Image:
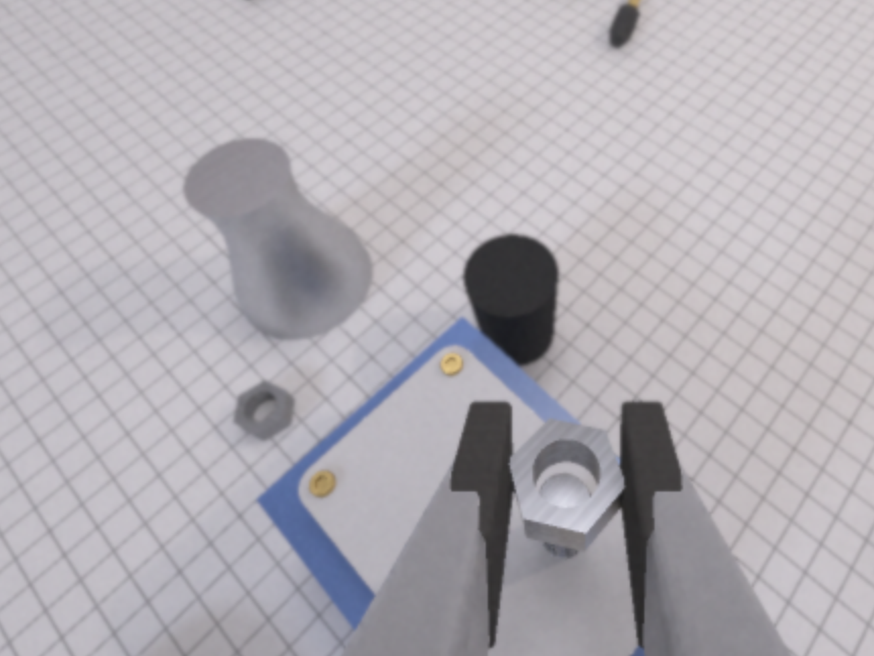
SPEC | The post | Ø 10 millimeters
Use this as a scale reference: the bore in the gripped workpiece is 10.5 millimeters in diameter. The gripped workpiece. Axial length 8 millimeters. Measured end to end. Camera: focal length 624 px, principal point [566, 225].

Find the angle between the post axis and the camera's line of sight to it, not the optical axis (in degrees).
11

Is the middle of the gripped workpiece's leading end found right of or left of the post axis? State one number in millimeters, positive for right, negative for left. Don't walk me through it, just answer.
0

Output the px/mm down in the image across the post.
6.1

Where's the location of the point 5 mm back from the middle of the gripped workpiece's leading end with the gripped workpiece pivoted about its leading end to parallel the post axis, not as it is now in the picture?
[566, 486]

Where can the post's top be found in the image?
[564, 501]

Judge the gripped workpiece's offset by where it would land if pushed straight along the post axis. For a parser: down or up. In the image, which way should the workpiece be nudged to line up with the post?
up

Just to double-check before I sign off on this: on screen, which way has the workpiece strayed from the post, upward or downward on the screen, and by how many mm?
Downward, 1 mm

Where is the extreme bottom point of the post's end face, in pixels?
[563, 531]

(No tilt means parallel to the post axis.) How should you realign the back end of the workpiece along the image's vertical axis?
Tilt it down

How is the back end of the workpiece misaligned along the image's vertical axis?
Tilted up

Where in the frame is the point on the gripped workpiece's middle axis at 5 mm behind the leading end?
[566, 481]

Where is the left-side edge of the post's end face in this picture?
[536, 501]

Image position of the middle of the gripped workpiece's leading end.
[566, 493]

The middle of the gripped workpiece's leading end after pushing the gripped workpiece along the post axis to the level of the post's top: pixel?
[566, 505]

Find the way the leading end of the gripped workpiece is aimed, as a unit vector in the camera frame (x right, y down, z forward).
[0.00, 0.70, 0.72]

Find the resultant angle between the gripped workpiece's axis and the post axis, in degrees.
9
